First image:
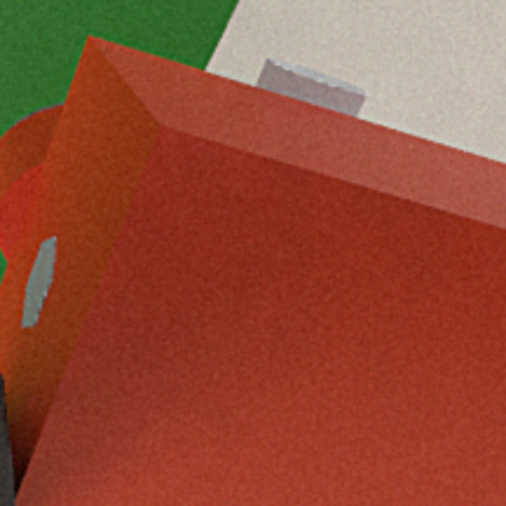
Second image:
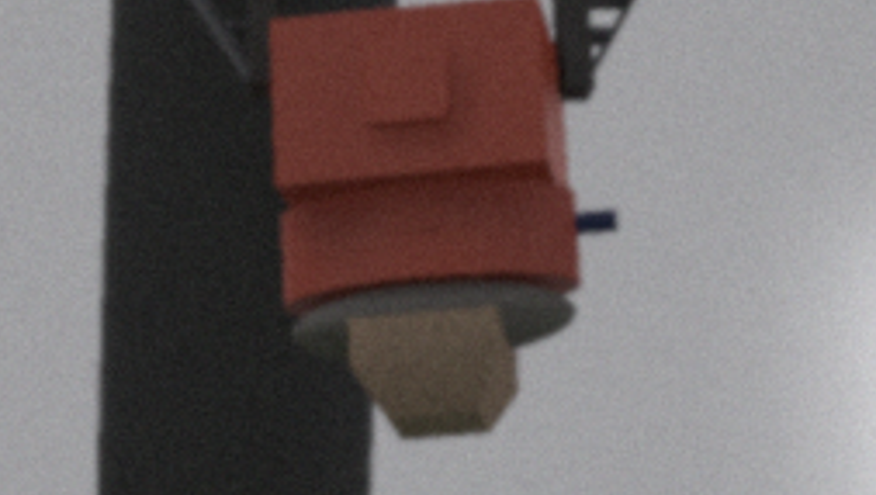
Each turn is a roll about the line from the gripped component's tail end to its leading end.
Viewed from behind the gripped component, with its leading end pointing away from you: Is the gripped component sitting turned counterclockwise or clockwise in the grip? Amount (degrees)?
17 degrees clockwise

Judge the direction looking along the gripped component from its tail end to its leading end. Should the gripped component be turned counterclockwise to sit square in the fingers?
Yes

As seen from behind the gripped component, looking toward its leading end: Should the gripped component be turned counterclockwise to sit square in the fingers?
Yes

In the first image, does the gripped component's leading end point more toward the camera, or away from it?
Away
